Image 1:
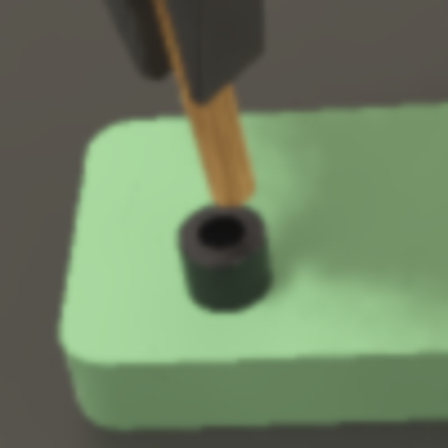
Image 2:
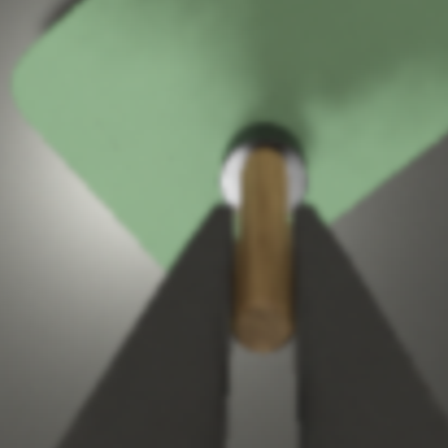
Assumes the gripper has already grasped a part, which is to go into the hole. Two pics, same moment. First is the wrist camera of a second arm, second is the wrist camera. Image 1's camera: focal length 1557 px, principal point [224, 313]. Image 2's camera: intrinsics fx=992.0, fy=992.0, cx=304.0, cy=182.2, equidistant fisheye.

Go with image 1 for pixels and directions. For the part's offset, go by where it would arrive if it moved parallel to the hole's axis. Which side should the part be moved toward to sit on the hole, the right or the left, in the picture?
left
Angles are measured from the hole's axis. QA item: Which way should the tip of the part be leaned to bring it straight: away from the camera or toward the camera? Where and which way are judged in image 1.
The tip should be leaned 3° toward the camera.
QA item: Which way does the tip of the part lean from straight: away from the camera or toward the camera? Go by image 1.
The tip leans 3° away from the camera.
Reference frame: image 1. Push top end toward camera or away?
away
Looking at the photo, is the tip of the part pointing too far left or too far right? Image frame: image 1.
It's pointing too far right.
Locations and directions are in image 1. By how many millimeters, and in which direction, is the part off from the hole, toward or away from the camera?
2.9 mm away from the camera
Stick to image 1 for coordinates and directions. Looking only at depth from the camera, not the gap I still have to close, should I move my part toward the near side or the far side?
Toward the near side.
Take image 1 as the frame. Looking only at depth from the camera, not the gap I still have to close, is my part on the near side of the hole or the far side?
It's on the far side.
